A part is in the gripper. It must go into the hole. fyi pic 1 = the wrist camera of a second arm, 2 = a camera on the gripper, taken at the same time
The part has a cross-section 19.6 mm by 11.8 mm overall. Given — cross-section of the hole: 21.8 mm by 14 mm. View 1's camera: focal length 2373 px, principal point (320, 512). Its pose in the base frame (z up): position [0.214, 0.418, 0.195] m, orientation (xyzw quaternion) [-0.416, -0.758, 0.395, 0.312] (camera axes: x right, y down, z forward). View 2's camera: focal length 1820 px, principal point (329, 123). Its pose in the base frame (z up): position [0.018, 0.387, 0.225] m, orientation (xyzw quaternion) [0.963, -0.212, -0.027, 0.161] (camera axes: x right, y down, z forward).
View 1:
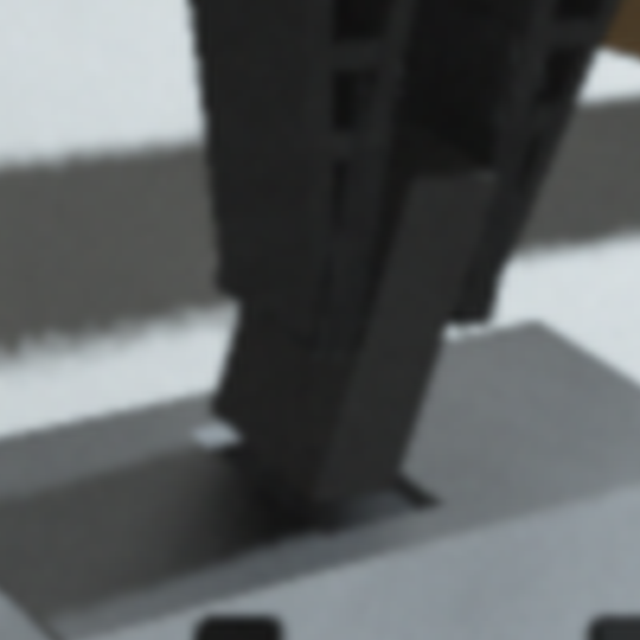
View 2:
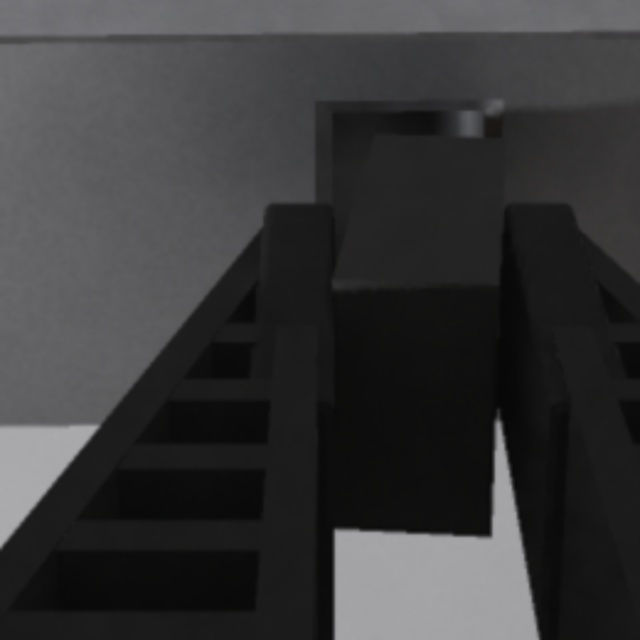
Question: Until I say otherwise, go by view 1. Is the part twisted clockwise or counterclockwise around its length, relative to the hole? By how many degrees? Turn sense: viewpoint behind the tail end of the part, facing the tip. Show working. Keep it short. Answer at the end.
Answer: Across its tip, its midline runs from (249, 409) to (353, 498)
Matched to the hole, that would run from (248, 409) to (353, 498)
So it's rolled about 0°
Final answer: 0 degrees
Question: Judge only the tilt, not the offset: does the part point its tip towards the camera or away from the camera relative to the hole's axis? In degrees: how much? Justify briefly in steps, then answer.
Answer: If it were straight, the part would be seen about 62° from end-on
It's seen about 64° from end-on
Its tail end leans 64 - 62 = 2° away from the camera, so its tip points towards the camera
Final answer: towards, 2 degrees
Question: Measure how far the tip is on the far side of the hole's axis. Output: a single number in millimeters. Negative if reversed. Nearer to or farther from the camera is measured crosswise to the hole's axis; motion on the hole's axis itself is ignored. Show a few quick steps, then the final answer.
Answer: View 1: tip at (300, 453), hole at (315, 467)
View 2: tip at (438, 238), hole at (407, 228)
Let g be the gap along the axis, d the offset away from view 1's camera, and s the offset to the right in view 1
s ≈ -2.0 mm
In view 1 it looks 1.3 mm out along the axis: 0.88 g + 0.48 d = 1.3
In view 2 it looks 2.6 mm across the axis (right is positive): -0.77 d - 0.64 s = 2.6
Solving: g = 2.4 mm, d = -1.7 mm
Final answer: -1.7
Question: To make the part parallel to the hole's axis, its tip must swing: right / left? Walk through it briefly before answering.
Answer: Tip at (300, 453)
30 mm back along its center line: (376, 206)
If it were straight, that would be at (340, 202)
The difference has a component of 36.3 px right
At about 9.57 px/mm, that's 36.3 / 9.57 = 3.8 mm
Its tail end leans asin(3.8 / 30) = 7° that way, so its tip points left
Final answer: right
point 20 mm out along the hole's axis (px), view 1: (342, 306)
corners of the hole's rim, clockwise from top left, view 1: (208, 435), (305, 412), (424, 500), (326, 527)
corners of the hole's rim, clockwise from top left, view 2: (332, 117), (485, 116), (480, 334), (333, 335)
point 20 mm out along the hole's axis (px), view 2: (421, 319)
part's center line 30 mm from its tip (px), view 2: (419, 367)
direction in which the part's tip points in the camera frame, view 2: [0.10, -0.27, 0.96]
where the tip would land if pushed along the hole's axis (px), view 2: (436, 228)
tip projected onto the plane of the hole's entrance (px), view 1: (296, 472)
